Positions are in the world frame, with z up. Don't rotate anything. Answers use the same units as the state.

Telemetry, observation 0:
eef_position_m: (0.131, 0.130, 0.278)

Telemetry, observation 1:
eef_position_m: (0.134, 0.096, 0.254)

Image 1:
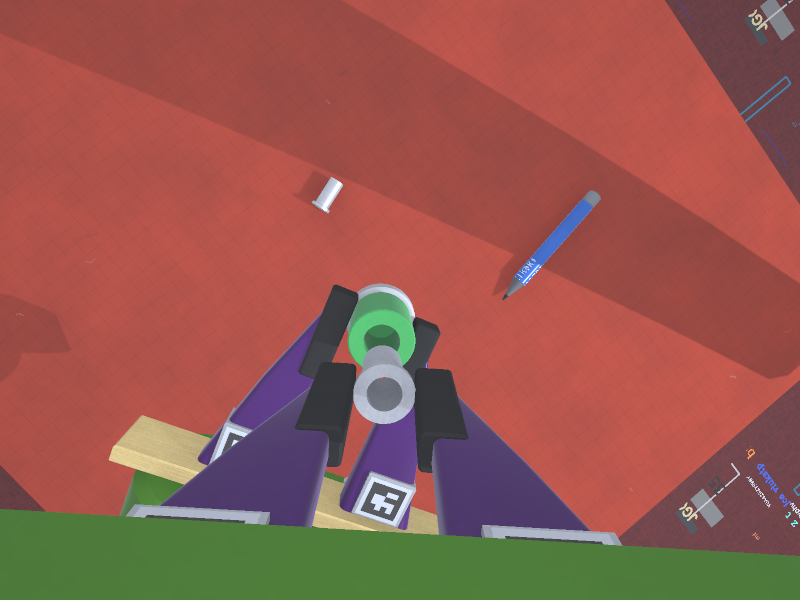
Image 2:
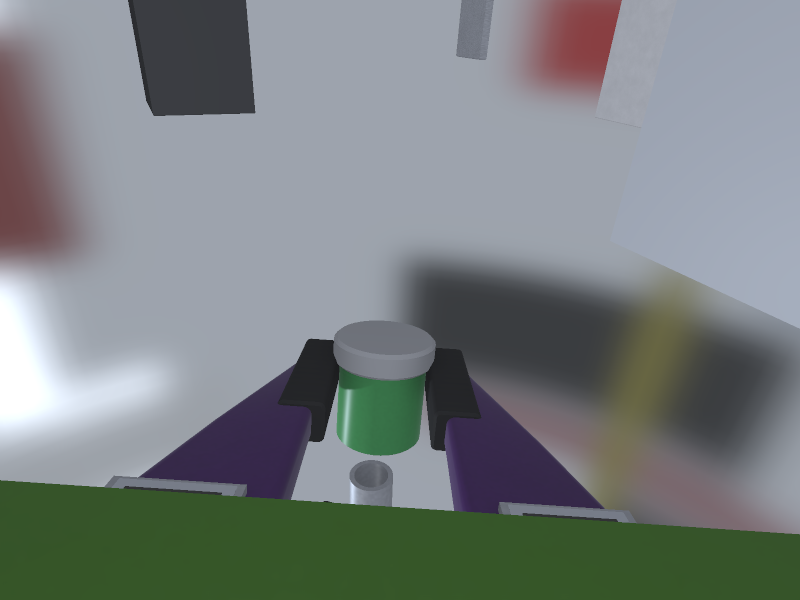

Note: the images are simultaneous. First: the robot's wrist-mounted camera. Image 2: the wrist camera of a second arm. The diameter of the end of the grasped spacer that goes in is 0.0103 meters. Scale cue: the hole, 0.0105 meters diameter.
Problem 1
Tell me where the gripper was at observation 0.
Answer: (0.131, 0.130, 0.278)

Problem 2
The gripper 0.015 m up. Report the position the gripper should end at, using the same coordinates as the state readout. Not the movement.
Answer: (0.134, 0.096, 0.269)
